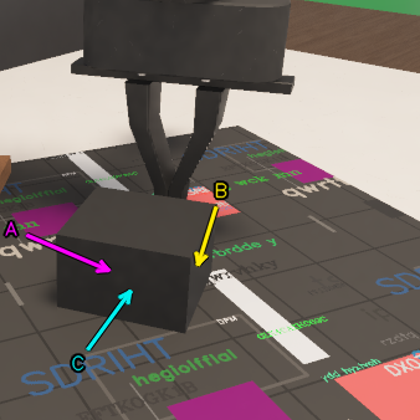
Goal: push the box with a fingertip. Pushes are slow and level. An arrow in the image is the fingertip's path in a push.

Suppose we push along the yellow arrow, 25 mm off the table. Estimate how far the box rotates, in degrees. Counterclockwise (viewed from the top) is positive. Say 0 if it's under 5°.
-47
